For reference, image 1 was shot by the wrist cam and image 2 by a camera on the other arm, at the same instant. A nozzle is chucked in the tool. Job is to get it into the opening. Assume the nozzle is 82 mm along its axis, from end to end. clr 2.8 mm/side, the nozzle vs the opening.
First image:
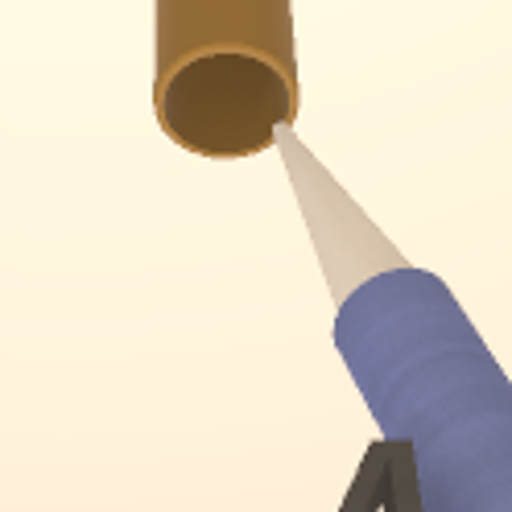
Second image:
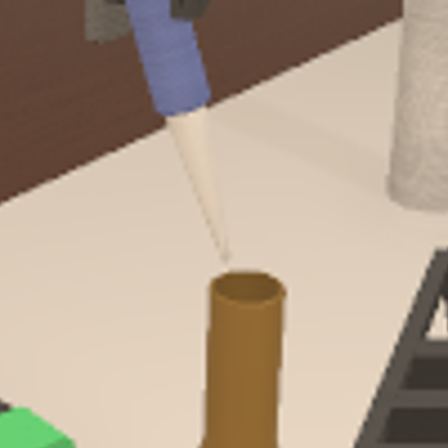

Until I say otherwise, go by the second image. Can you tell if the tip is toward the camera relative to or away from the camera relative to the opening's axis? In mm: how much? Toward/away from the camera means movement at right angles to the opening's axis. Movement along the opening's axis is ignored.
Away, 3.8 mm
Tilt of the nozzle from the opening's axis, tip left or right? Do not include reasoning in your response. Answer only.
Right
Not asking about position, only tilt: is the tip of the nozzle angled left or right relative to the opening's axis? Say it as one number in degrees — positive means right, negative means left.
16.4
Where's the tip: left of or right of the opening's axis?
Left
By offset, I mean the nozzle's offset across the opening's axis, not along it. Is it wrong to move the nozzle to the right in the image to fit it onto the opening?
No
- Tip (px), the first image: [280, 129]
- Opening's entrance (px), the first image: [226, 104]
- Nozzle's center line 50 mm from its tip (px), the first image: [428, 379]
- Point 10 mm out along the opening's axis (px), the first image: [228, 156]
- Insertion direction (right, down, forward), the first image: [0.00, -0.70, 0.71]
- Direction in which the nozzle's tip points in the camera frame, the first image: [-0.24, -0.56, 0.79]
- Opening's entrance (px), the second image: [247, 286]
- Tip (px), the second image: [226, 260]
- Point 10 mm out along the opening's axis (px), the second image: [249, 248]
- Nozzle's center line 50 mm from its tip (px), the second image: [172, 62]
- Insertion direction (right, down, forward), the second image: [-0.04, 0.94, 0.33]
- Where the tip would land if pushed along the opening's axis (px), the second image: [225, 278]
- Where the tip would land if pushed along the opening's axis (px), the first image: [278, 104]
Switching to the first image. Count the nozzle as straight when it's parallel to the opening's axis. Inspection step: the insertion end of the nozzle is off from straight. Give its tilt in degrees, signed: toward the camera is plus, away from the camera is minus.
-8.1°
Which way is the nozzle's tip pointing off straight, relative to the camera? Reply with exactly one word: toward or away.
away
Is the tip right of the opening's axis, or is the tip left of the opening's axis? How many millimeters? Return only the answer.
Right, 6.5 mm
